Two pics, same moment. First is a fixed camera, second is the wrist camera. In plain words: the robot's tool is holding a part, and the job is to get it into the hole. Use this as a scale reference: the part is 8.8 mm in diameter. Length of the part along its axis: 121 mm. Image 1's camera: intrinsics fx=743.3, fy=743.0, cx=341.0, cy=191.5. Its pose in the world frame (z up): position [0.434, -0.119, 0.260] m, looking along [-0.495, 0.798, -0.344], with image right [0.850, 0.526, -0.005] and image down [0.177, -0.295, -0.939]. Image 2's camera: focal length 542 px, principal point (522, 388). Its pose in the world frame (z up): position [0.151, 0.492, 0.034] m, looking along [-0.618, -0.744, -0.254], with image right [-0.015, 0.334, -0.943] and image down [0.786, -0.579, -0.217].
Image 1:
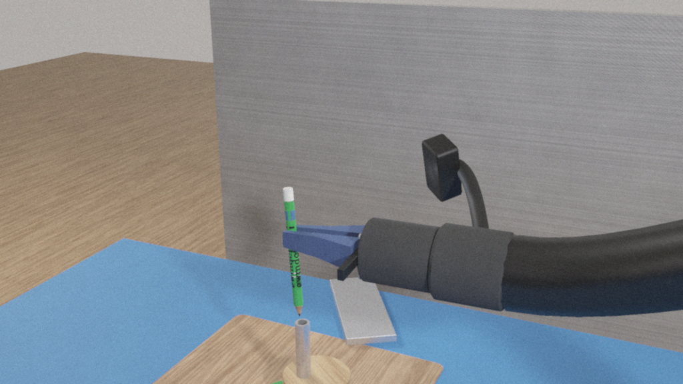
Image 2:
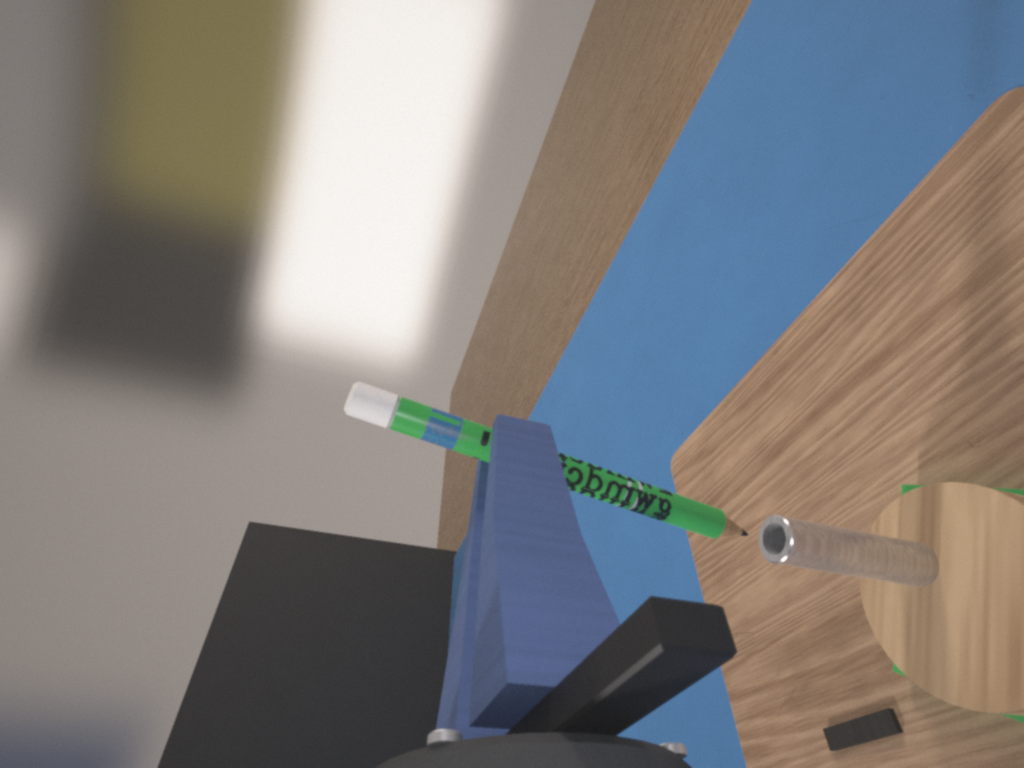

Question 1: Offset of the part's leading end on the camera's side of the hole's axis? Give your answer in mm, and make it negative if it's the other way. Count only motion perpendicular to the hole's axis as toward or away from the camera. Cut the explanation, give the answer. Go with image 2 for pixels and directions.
-2.7
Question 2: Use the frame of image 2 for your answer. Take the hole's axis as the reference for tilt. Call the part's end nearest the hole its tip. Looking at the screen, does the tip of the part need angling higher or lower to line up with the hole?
Higher
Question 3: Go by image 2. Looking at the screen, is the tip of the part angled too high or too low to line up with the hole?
Too low
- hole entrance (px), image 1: (302, 322)
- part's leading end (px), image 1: (299, 316)
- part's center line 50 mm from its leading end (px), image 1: (294, 264)
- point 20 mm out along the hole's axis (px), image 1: (301, 303)
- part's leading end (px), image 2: (747, 534)
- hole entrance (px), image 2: (774, 538)
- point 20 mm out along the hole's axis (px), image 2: (716, 528)
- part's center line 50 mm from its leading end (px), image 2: (599, 483)
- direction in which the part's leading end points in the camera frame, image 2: [0.91, 0.34, 0.22]
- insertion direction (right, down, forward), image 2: [0.94, 0.22, 0.25]
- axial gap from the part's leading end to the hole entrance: 7.3 mm
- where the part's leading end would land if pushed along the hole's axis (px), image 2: (767, 538)
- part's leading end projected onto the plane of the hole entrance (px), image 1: (299, 323)
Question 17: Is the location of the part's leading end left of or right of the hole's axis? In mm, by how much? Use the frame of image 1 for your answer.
left, 2.3 mm
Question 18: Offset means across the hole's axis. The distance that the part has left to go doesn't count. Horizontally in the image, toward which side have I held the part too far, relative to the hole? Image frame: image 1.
The left.
